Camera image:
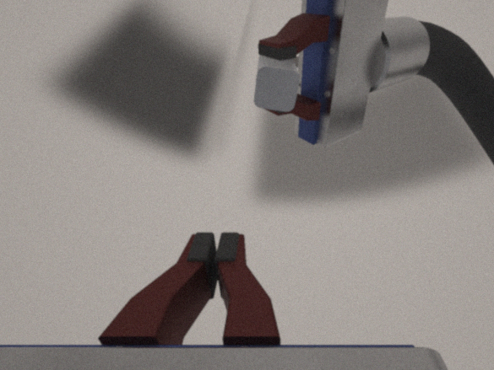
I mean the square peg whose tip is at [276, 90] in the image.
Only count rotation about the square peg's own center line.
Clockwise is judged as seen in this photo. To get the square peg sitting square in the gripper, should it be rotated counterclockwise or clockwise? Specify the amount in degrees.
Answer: 8.9° counterclockwise
